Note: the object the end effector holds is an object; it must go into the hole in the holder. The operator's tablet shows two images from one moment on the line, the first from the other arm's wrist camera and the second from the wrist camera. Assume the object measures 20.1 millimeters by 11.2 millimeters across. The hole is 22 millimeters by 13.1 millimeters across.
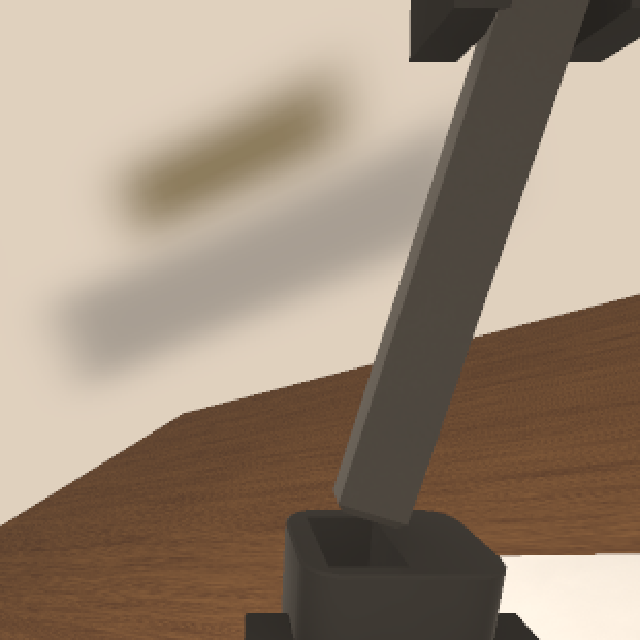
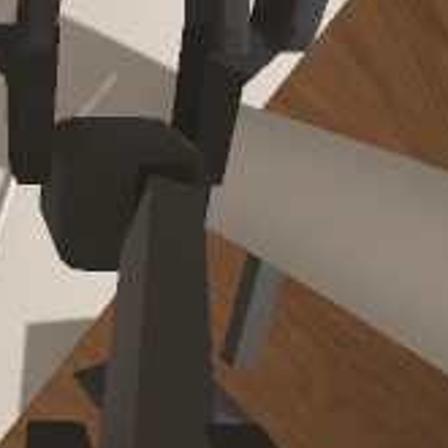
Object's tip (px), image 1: [364, 512]
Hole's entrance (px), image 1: [353, 539]
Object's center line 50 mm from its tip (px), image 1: [461, 219]
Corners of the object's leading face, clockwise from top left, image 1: [337, 498], [382, 511], [396, 528], [342, 512]
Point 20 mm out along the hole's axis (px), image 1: [362, 429]
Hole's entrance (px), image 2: [160, 210]
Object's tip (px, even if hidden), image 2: [160, 217]
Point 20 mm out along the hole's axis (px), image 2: [188, 244]
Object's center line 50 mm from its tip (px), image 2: [154, 357]
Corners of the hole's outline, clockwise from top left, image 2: [138, 164], [197, 164], [182, 254], [126, 253]
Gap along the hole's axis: 0.0053 m
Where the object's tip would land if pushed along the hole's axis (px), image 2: [154, 209]
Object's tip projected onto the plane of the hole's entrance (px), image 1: [361, 540]
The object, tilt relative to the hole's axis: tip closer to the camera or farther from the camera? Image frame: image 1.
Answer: Closer
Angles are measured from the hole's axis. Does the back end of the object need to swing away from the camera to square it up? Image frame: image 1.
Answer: No
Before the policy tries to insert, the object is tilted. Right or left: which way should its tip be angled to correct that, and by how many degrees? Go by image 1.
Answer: Right, 13 degrees
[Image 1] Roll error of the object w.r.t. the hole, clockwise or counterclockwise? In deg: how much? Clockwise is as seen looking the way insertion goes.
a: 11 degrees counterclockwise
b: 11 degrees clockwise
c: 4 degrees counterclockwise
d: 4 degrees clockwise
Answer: b
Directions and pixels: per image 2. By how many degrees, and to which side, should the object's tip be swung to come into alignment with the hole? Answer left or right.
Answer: 16 degrees, left
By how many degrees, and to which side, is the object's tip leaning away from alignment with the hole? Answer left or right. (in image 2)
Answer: 16 degrees, right
